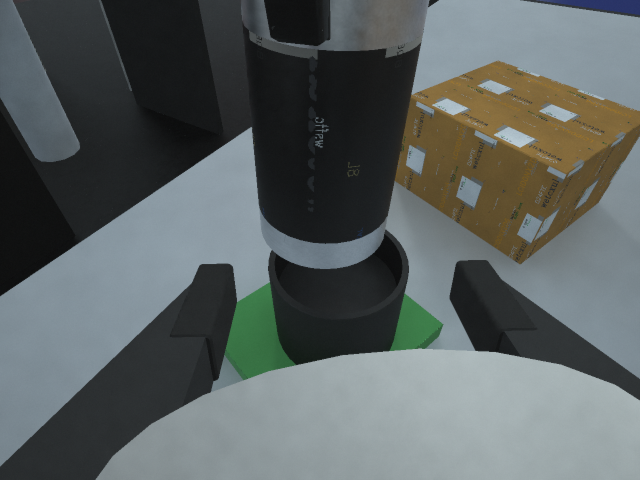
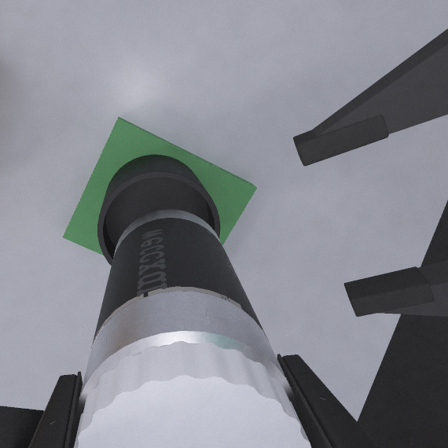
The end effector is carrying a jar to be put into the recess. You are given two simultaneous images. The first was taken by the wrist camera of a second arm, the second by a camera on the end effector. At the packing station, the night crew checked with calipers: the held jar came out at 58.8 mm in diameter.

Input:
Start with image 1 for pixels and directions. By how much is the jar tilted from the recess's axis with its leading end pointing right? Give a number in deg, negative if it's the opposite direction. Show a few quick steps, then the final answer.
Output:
Leading end at (322, 226)
50 mm back along its center line: (327, 132)
If it were straight, that would be at (322, 133)
The difference has a component of 4.8 px right
At about 2.53 px/mm, that's 4.8 / 2.53 = 1.9 mm
Its tail end leans asin(1.9 / 50) = 2° that way, so its leading end points left
Answer: -2

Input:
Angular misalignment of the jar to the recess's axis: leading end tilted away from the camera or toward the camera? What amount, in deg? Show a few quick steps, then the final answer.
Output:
If it were straight, the jar would be seen about 47° from end-on
It's seen about 49° from end-on
Its tail end leans 49 - 47 = 2° away from the camera, so its leading end points toward the camera
Answer: 2 degrees toward

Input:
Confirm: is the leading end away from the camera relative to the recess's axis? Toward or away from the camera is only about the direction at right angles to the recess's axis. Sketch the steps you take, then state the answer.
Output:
Image 1: leading end at (322, 226), recess at (338, 260)
Image 2: leading end at (168, 260), recess at (158, 231)
Let g be the gap along the axis, d the offset away from image 1's camera, and s the offset to the right in image 1
s ≈ -8.1 mm
In image 1 it looks 16.0 mm out along the axis: 0.67 g + 0.74 d + 0.02 s = 16.0
In image 2 it looks 2.7 mm across the axis (right is positive): -0.98 d - 0.21 s = 2.7
Solving: g = 25.2 mm, d = -1.0 mm
Answer: No

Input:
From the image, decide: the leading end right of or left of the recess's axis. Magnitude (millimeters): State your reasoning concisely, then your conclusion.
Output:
Leading end at (322, 226), recess at (338, 260)
Gap along the axis ≈ 25.1 mm
Pushed straight in, it lands at (322, 261)
Its miss has a component of 15.3 px left
Scale that way ≈ 1.9 px/mm
Offset = 15.3 / 1.9 = 8.1 mm
Answer: 8.1 mm left
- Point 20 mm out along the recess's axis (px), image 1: (339, 233)
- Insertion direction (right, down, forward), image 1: [0.00, 0.71, 0.70]
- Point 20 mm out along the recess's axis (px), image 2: (161, 244)
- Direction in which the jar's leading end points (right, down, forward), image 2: [0.03, -0.28, 0.96]
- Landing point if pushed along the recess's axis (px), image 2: (165, 242)

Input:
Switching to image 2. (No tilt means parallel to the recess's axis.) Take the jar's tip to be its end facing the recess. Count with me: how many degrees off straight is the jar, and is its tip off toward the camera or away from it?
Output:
2 degrees, away from the camera.

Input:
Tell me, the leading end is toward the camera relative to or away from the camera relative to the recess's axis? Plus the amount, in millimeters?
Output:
7.7 mm away

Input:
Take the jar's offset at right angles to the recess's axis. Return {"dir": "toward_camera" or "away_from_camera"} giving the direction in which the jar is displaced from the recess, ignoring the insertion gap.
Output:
{"dir": "away_from_camera"}
